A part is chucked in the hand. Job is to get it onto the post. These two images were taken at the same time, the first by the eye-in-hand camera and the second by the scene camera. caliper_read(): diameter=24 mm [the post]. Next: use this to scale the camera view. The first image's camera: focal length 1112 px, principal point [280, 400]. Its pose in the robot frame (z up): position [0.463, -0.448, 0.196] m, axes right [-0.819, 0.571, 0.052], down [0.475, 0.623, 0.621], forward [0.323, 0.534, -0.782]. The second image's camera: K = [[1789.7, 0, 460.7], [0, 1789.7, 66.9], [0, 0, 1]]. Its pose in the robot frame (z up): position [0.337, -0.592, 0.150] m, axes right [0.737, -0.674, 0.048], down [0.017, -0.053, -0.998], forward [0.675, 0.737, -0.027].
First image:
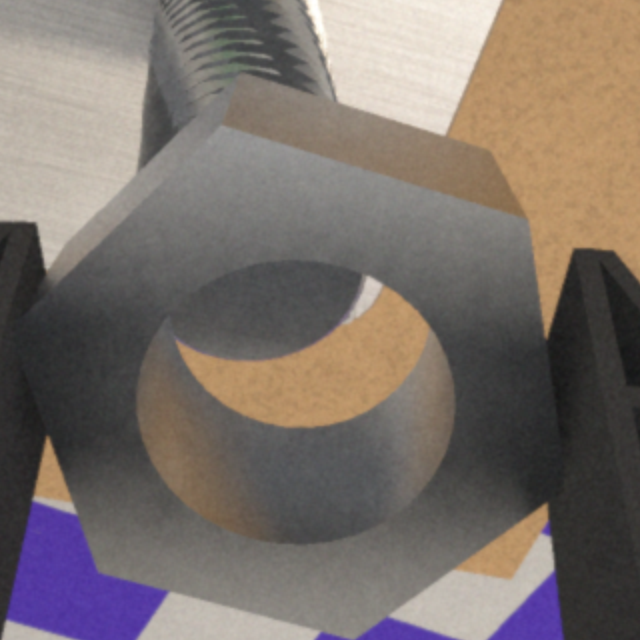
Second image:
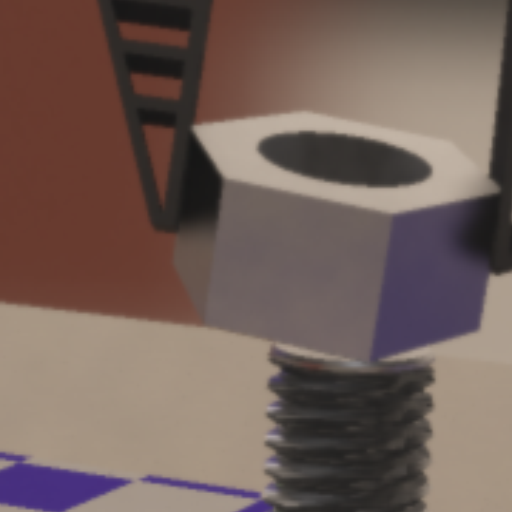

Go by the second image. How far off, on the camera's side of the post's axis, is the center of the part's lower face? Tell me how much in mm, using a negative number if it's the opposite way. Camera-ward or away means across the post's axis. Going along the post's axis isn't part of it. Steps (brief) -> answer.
The second image: leading end at [323, 297], post at [353, 346]
The first image: leading end at [300, 311], post at [251, 269]
Let g be the gap along the axis, d the offset away from the second image's camera, and s the offset to the right in the second image
s ≈ -4.4 mm
In the second image it looks 6.4 mm out along the axis: 0.98 g + 0.18 d = 6.4
In the first image it looks 4.1 mm out along the axis: 0.53 g + 0.84 d - 0.09 s = 4.1
Solving: g = 6.5 mm, d = 0.3 mm
=> -0.3

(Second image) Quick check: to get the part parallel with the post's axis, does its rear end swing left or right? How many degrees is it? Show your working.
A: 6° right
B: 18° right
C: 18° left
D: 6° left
Leading end at [323, 297]
20 mm back along its center line: [344, 161]
If it were straight, that would be at [330, 154]
The difference has a component of 14.7 px right
At about 7.3 px/mm, that's 14.7 / 7.3 = 2.0 mm
Its rear end leans asin(2.0 / 20) = 6° that way, so its leading end points left
=> D

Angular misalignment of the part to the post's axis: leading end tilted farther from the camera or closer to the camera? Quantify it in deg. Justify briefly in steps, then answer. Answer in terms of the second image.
If it were straight, the part would be seen about 81° from end-on
It's seen about 69° from end-on
Its rear end leans 81 - 69 = 12° closer to the camera, so its leading end points farther from the camera
=> 12° farther

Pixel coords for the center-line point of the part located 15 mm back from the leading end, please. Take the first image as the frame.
[296, 381]

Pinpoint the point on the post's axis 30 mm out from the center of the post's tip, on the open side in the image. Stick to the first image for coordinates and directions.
[263, 480]

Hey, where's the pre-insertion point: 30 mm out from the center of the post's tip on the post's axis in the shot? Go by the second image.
[363, 130]

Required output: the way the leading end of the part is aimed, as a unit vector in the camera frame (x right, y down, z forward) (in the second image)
[-0.16, 0.96, 0.22]

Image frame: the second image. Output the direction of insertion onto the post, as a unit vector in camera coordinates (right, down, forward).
[-0.05, 1.00, 0.03]

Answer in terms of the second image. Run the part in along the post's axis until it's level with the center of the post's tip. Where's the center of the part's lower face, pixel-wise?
[321, 344]

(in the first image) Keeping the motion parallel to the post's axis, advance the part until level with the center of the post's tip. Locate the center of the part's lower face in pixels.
[295, 274]
